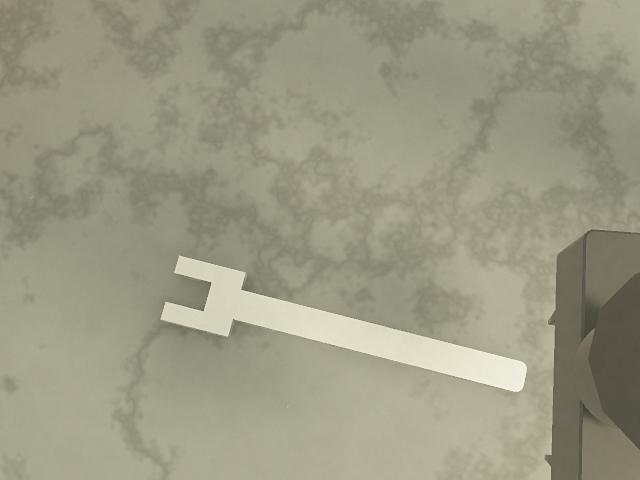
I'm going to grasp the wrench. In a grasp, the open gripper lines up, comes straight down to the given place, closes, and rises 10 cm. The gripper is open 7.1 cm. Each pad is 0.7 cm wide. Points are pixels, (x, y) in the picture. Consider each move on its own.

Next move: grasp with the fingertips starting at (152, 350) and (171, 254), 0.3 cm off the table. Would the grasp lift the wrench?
No

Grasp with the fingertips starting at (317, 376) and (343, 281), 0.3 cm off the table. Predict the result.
It's held firmly, and lifts cleanly.

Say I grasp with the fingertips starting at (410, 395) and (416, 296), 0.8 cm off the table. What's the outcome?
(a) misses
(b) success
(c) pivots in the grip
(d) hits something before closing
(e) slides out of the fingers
c

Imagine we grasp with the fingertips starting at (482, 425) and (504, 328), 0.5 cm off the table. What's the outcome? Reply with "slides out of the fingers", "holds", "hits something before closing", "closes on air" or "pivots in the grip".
pivots in the grip

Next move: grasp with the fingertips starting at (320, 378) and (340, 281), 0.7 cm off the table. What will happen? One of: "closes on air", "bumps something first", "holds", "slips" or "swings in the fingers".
holds

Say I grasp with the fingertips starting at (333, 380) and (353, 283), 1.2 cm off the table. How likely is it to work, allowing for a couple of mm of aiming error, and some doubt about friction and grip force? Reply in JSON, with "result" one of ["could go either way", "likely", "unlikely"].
{"result": "could go either way"}

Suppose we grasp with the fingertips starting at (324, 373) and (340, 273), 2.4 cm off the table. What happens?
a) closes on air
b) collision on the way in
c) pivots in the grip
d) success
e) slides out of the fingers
a

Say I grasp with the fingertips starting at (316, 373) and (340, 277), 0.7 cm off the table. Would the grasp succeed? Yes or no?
Yes

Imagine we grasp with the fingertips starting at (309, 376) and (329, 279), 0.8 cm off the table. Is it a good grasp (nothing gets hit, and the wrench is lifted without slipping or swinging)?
Yes

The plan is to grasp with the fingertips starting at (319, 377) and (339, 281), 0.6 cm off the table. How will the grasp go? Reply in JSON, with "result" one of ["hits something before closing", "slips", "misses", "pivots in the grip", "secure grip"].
{"result": "secure grip"}
